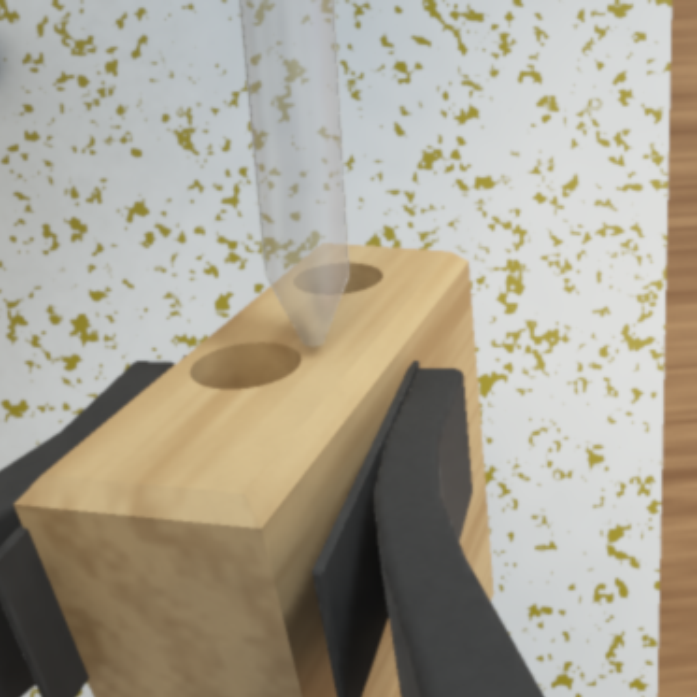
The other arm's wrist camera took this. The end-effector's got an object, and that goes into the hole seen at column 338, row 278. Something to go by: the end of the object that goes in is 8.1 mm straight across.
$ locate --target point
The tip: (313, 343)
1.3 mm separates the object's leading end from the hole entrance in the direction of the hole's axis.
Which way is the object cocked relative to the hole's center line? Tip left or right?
Left
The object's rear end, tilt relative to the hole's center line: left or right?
Right
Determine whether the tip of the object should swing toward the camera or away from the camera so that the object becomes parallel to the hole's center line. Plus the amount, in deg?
Away, 7°
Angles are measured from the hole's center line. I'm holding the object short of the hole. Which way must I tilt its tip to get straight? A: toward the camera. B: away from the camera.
B
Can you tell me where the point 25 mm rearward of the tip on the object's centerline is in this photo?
(293, 84)
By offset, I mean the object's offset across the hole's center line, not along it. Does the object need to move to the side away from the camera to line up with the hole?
Yes
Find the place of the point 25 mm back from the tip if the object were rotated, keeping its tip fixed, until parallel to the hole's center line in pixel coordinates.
(267, 88)
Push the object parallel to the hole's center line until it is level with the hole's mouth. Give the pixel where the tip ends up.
(315, 354)
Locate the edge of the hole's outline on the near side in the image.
(341, 294)
